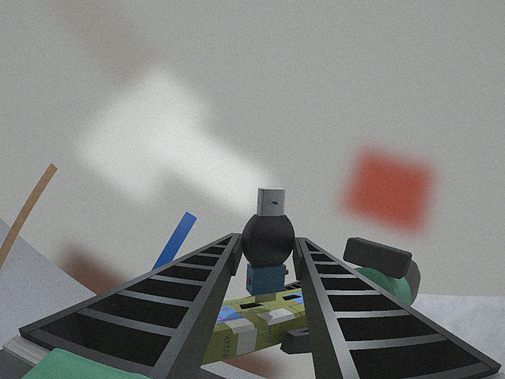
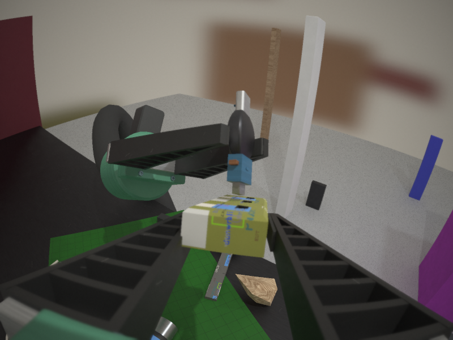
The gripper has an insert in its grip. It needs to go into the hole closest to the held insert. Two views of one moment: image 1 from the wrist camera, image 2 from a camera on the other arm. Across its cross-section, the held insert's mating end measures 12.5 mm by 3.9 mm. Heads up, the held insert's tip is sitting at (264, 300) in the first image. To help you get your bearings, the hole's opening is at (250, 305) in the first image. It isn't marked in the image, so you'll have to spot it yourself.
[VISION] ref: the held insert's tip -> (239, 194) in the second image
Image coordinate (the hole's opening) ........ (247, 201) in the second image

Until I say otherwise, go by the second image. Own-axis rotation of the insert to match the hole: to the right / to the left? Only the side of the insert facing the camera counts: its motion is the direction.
Right
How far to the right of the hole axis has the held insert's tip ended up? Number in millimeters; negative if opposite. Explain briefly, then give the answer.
Tip at (239, 194), hole at (247, 201)
Gap along the axis ≈ 4.0 mm
Pushed straight in, it lands at (238, 201)
Its miss has a component of 9.0 px to the left
Scale that way ≈ 1.7 px/mm
Offset = 9.0 / 1.7 = 5.3 mm
Answer: -5.3
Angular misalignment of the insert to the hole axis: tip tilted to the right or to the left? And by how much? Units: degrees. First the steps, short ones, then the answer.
Tip at (239, 194)
50 mm back along its center line: (242, 113)
If it were straight, that would be at (246, 110)
The difference has a component of 4.0 px to the left
At about 1.65 px/mm, that's 4.0 / 1.65 = 2.4 mm
Its rear end leans asin(2.4 / 50) = 3° that way, so its tip points to the right
Answer: 3° right
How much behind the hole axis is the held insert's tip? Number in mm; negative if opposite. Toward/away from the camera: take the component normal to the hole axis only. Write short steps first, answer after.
The second image: tip at (239, 194), hole at (247, 201)
The first image: tip at (264, 300), hole at (250, 305)
Let g be the gap along the axis, d the offset away from the second image's camera, and s the offset to the right in the second image
s ≈ -5.3 mm
In the second image it looks 3.6 mm out along the axis: 1.0 g + 0.09 d = 3.6
In the first image it looks 7.3 mm across the axis (right is positive): -0.72 d - 0.69 s = 7.3
Solving: g = 4.1 mm, d = -5.1 mm
Answer: -5.1
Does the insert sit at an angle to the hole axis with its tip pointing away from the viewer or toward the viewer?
Toward
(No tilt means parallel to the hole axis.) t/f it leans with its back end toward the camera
false
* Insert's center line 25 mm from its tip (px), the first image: (267, 259)
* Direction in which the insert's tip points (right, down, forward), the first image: [-0.05, 0.99, 0.12]
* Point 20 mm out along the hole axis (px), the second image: (250, 168)
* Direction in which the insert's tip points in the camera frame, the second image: [-0.06, 0.99, -0.16]
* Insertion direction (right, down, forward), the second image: [-0.10, 1.00, -0.03]
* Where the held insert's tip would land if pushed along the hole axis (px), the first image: (263, 307)
